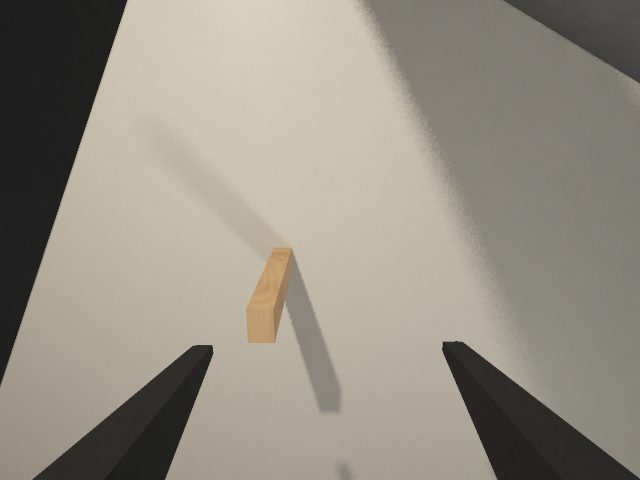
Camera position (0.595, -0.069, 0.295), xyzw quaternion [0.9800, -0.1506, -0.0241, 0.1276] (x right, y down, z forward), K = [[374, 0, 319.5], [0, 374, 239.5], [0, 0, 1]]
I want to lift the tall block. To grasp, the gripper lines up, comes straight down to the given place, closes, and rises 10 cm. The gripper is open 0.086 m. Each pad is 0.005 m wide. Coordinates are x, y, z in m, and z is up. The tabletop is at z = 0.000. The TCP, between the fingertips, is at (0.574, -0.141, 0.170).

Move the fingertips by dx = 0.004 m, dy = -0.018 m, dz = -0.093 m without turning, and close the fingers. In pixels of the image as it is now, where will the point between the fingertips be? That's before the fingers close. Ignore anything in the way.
(339, 290)

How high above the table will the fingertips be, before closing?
0.077 m

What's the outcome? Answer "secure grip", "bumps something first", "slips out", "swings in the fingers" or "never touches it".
bumps something first
